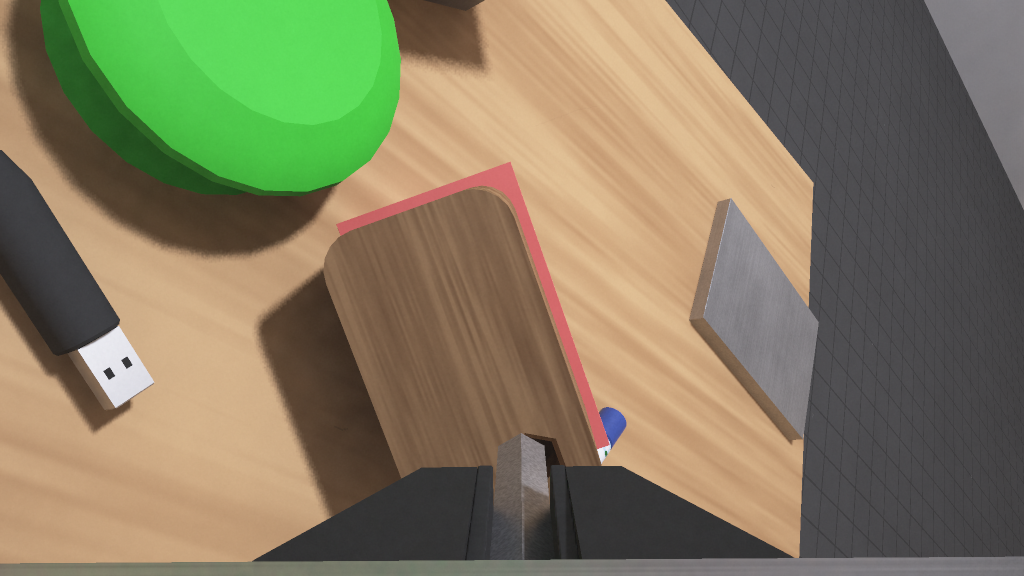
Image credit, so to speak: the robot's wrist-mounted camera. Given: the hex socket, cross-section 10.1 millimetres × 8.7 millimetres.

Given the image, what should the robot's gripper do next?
Turn the grasped bit 19° counterclockwise, as seen from its tail end. Shift the grasped bit 3 mm right and 4 mm away from the camera. Then slide it straight in.
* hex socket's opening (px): [535, 462]
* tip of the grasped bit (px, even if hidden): [521, 457]
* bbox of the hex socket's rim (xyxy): [510, 439, 559, 484]
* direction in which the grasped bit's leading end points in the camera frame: [0.01, -0.14, 0.99]
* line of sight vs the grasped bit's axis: 19°
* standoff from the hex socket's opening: 8 mm
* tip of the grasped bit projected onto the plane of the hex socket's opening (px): [521, 443]
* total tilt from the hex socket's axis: 0°
